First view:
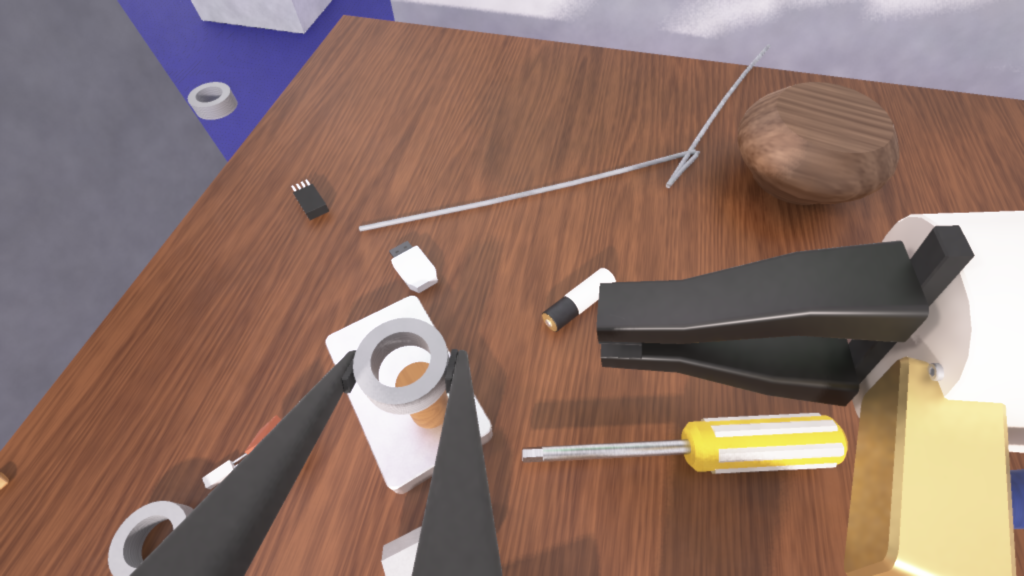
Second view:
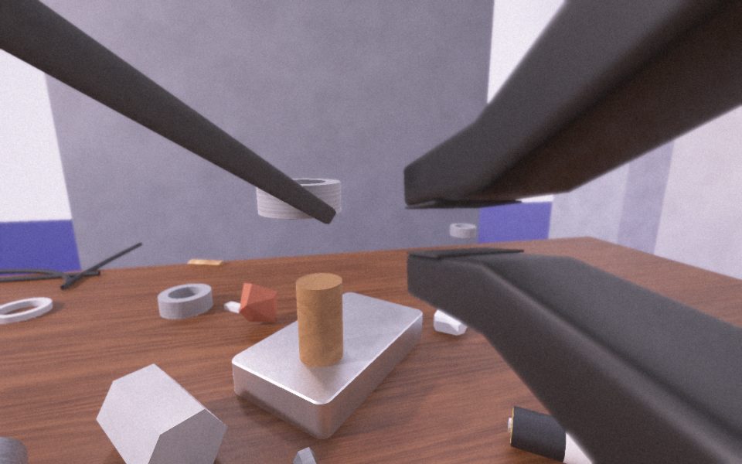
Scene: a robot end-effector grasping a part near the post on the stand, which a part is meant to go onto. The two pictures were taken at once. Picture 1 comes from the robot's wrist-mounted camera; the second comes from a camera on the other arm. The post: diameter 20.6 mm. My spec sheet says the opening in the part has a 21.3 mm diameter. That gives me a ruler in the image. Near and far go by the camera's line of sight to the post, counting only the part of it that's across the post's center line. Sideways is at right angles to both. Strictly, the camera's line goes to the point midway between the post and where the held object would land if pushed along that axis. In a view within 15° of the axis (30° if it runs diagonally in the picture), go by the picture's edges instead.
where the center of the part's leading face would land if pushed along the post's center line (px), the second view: [303, 285]
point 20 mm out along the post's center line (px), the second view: [317, 237]
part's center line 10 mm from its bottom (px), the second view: [299, 187]
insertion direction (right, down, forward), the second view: [0.00, 0.98, 0.22]

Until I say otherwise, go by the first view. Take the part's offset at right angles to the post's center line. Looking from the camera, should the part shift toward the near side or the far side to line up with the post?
Far side

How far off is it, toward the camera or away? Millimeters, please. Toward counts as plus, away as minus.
+8 mm
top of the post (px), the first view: [418, 382]
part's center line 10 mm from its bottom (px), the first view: [401, 361]
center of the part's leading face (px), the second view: [300, 211]
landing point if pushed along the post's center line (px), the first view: [421, 399]
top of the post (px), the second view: [319, 280]
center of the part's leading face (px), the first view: [407, 371]
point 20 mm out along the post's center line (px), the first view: [409, 365]

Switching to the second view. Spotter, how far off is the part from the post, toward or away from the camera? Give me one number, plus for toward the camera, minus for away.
+4 mm
